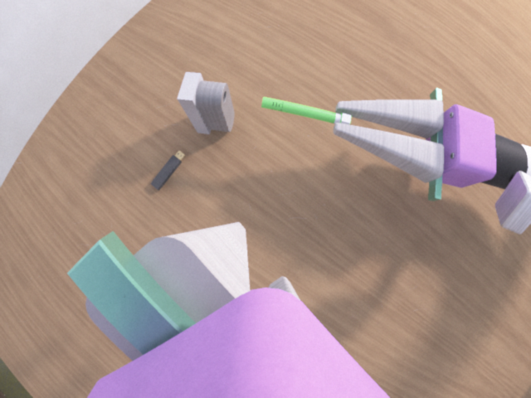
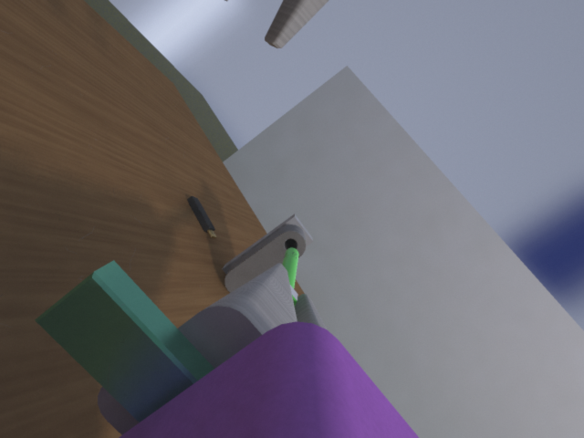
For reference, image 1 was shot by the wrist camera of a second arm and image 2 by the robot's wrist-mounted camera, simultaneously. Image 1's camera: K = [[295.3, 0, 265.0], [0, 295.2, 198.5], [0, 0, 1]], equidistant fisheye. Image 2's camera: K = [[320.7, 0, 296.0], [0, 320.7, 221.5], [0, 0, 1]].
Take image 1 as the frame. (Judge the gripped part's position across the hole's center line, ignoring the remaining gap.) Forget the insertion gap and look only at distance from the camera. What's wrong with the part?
Too close to the camera.
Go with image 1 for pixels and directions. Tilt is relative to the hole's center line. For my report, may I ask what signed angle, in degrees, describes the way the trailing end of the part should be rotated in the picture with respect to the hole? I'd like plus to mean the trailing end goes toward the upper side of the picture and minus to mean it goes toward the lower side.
+3°
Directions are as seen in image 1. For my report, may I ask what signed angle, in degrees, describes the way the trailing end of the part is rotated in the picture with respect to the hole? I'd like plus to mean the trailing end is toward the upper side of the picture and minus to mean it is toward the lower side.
-3°
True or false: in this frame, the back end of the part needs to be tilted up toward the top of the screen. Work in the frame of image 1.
True
